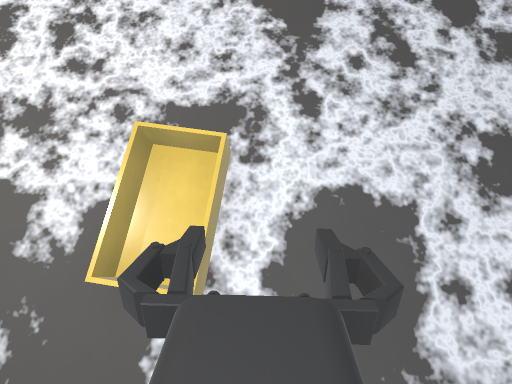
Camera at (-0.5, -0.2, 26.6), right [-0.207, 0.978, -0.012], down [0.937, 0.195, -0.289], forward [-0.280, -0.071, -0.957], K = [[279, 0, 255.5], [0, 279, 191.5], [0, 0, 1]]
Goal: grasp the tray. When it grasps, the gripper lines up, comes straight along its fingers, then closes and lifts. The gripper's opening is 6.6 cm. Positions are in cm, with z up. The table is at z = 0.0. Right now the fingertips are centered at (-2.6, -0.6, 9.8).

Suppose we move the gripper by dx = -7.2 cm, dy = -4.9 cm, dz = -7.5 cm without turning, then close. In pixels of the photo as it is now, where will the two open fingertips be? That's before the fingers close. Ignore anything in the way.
(189, 162) and (259, 163)

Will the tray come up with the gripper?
Yes

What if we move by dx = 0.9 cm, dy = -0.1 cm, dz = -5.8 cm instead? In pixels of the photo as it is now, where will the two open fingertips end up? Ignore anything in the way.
(214, 257) and (297, 259)

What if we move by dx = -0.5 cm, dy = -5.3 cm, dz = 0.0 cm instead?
(125, 211) and (231, 214)

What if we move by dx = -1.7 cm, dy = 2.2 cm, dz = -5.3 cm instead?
(249, 230) and (333, 232)

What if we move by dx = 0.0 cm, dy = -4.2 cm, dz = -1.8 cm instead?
(149, 227) and (247, 230)
